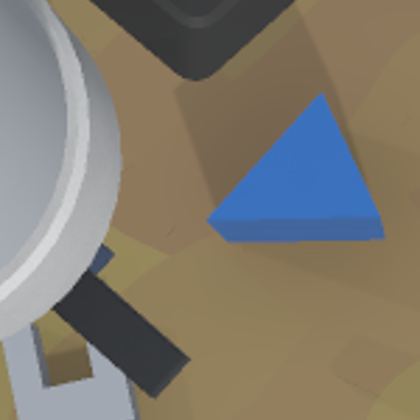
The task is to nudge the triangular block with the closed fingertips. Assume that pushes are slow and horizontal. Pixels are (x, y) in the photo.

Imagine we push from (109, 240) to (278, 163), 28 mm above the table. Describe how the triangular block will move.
It slides along with almost no turn.
